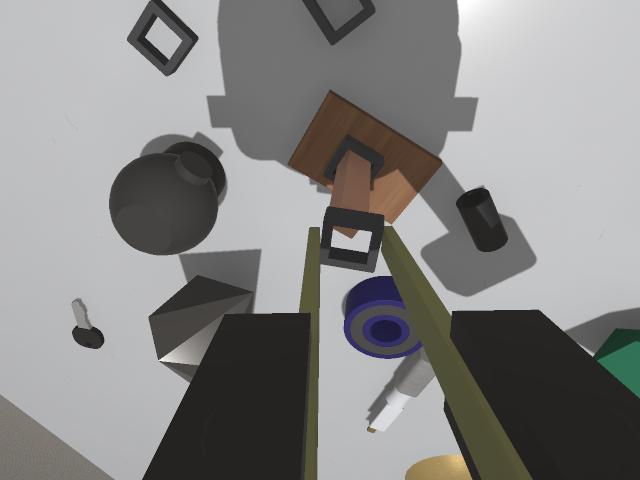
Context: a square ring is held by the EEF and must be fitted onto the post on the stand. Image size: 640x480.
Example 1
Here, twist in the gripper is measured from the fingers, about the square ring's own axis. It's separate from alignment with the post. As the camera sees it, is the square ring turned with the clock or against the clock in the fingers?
with
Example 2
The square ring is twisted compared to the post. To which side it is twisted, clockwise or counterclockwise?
Counterclockwise
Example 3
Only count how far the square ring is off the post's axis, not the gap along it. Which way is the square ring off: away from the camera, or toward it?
away
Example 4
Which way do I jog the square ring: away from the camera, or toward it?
toward
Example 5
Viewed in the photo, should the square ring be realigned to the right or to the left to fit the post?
Left
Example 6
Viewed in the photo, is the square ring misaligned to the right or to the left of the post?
Right
